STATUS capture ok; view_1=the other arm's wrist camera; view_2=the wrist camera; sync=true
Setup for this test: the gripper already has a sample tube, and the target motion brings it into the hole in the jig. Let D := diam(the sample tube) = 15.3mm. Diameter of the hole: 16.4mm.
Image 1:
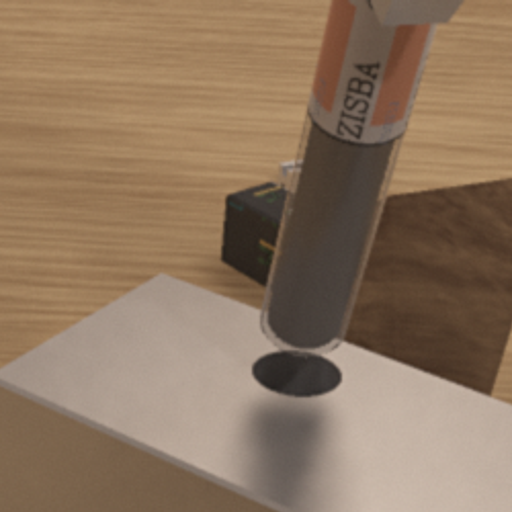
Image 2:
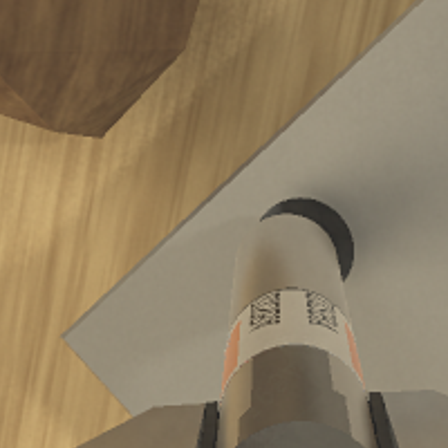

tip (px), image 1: (301, 328)
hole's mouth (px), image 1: (296, 373)
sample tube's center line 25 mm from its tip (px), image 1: (330, 217)
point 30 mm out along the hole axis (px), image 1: (316, 217)
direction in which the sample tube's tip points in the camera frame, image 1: [-0.08, 0.57, 0.81]
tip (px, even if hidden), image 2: (286, 262)
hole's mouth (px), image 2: (303, 249)
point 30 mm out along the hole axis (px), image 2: (248, 300)
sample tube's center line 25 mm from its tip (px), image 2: (288, 306)
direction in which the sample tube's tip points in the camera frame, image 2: [-0.05, -0.17, 0.98]
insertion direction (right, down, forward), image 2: [0.22, -0.18, 0.96]
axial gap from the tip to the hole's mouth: 0.88 cm
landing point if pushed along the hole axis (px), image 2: (300, 249)
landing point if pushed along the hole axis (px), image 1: (296, 372)

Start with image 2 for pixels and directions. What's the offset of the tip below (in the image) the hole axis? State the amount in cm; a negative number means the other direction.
0.00

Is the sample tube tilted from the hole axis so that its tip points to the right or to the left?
left
